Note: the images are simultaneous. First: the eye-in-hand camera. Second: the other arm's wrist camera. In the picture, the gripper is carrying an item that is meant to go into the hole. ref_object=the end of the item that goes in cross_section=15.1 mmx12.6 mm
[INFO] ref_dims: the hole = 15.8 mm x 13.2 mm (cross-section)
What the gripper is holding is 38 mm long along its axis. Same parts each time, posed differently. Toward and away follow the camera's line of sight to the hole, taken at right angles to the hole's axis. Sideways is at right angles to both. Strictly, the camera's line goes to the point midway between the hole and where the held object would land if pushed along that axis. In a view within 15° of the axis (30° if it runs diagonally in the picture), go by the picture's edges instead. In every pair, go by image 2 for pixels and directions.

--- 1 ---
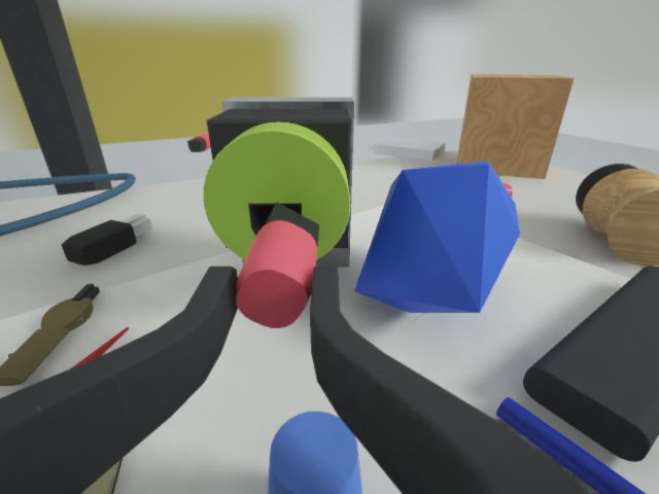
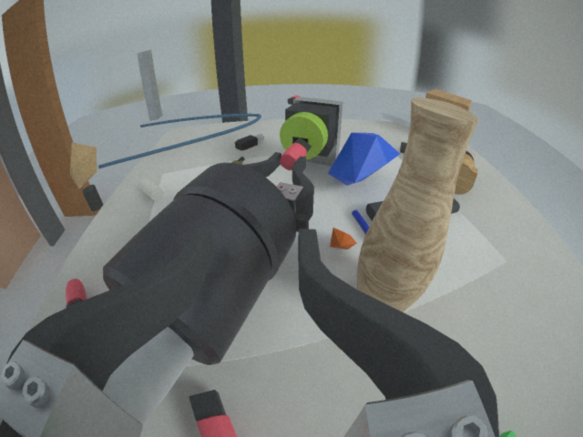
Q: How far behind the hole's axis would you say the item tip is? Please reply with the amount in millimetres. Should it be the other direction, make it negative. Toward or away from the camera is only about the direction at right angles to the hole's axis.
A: -4

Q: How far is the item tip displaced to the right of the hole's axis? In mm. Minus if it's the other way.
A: 3

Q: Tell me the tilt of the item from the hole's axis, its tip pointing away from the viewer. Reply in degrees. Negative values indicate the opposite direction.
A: 0

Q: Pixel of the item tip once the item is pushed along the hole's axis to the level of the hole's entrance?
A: (304, 144)

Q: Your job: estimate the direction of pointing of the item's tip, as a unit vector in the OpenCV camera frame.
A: [0.37, -0.59, 0.72]

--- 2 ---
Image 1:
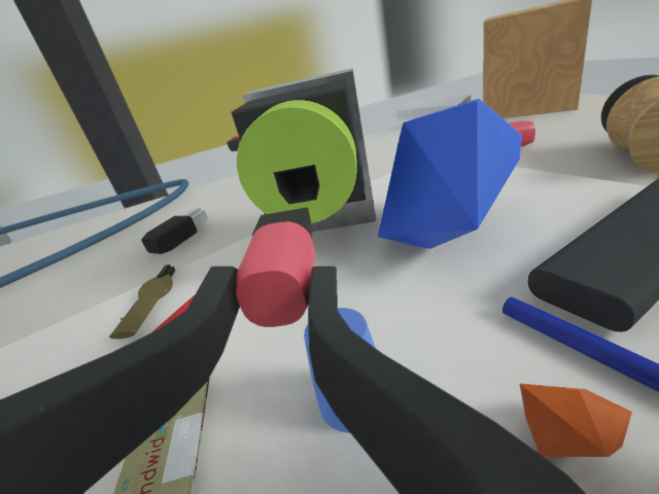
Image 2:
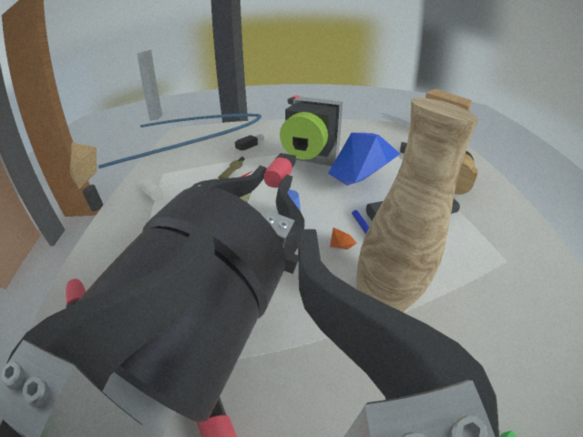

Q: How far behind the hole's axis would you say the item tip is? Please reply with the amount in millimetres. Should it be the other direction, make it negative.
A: 0

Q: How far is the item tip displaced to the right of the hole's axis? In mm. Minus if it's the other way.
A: 2

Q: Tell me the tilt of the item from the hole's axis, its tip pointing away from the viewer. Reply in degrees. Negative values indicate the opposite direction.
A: 4

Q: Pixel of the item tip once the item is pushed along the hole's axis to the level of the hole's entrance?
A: (301, 145)

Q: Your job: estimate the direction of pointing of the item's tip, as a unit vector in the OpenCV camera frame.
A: [0.31, -0.57, 0.76]

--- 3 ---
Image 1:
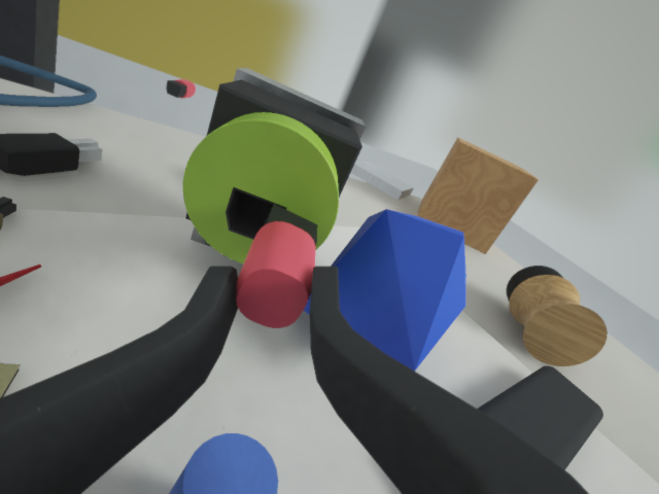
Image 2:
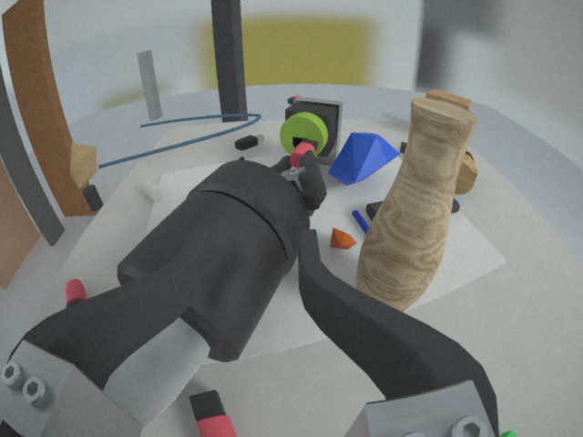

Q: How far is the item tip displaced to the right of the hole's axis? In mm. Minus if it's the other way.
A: 11

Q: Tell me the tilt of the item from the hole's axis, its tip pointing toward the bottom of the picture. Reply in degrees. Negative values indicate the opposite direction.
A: 1

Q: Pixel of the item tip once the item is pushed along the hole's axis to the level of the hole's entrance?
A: (310, 145)

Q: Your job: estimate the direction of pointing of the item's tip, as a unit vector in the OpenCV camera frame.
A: [0.36, -0.57, 0.73]

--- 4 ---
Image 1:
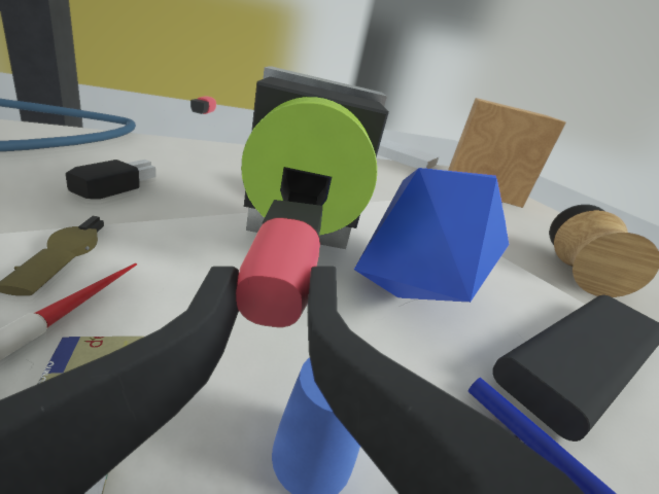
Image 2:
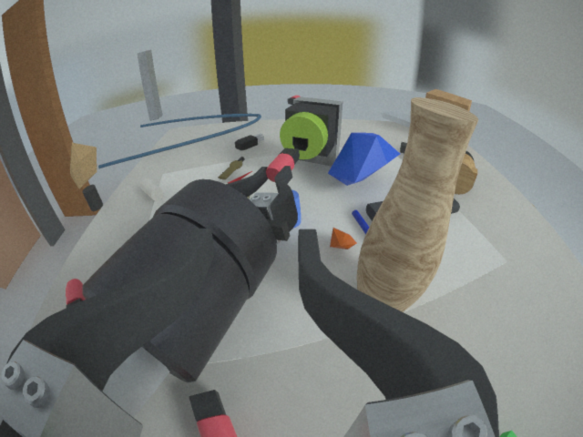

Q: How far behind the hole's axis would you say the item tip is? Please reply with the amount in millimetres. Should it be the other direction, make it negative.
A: 2

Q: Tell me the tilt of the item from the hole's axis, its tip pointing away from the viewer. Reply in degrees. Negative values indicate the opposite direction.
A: -7

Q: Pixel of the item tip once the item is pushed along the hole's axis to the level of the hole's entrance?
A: (299, 146)

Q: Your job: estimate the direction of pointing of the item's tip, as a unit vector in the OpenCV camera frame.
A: [0.43, -0.65, 0.63]
